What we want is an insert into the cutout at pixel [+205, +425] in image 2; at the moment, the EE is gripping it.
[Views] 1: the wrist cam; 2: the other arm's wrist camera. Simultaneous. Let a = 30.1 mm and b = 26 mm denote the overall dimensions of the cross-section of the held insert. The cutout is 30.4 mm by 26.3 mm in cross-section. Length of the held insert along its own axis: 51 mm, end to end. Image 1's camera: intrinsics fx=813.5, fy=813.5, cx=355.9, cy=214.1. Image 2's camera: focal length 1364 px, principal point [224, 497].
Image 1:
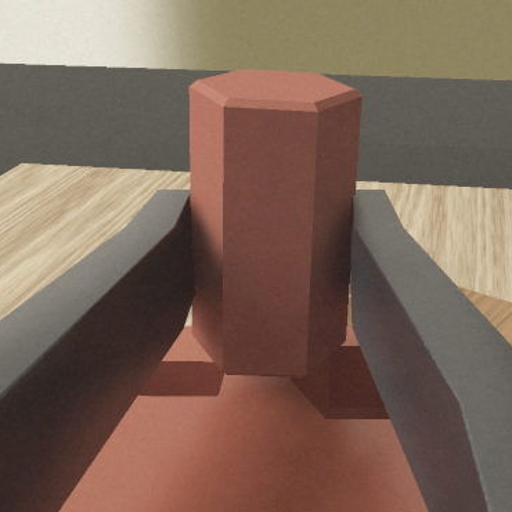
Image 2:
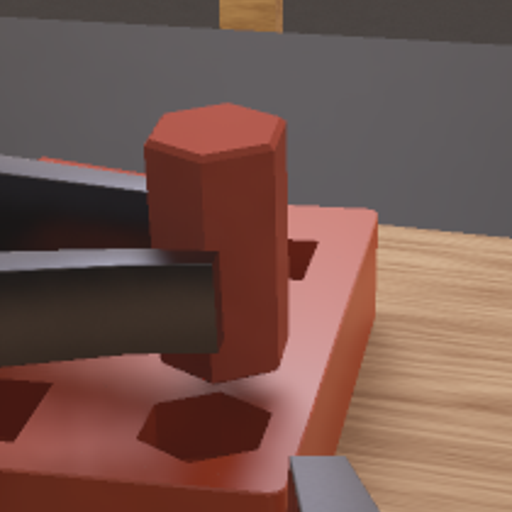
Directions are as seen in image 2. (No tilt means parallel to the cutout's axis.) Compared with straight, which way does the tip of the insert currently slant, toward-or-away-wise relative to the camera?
Away from the camera

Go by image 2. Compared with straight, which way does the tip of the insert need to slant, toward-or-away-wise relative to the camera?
Toward the camera

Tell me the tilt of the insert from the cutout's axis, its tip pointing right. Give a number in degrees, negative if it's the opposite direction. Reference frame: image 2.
0

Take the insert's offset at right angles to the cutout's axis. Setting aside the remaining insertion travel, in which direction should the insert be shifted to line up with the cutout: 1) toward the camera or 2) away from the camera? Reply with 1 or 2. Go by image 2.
1

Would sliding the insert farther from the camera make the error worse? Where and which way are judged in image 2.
Yes

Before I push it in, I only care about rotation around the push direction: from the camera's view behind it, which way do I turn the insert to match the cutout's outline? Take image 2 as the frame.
Clockwise

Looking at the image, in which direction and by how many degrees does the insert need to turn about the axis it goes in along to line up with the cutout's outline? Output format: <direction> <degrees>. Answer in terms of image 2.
clockwise 2
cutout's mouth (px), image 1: [365, 379]
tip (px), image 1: [269, 343]
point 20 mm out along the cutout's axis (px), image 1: [367, 289]
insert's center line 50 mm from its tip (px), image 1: [276, 92]
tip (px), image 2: [226, 352]
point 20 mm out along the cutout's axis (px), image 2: [200, 341]
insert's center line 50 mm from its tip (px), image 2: [215, 134]
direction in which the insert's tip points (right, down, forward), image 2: [0.04, 0.80, 0.59]
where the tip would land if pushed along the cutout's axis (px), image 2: [227, 383]
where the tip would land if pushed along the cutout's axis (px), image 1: [270, 377]
